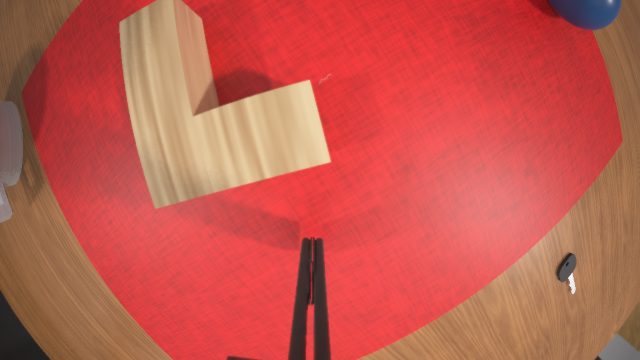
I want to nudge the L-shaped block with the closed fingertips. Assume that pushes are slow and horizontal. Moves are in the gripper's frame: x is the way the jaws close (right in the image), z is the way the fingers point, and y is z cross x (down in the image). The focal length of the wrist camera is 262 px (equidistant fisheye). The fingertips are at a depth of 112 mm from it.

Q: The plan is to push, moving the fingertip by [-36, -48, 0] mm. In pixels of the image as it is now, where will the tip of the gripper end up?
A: [228, 140]

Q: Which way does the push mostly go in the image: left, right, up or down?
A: up

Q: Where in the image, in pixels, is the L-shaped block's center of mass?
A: [203, 110]

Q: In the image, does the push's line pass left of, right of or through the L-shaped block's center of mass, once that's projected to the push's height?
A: Through it

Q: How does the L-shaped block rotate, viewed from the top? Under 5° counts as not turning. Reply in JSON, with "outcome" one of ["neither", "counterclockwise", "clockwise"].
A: {"outcome": "neither"}

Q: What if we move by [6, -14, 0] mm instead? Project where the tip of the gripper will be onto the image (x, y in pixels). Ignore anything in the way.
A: [327, 222]
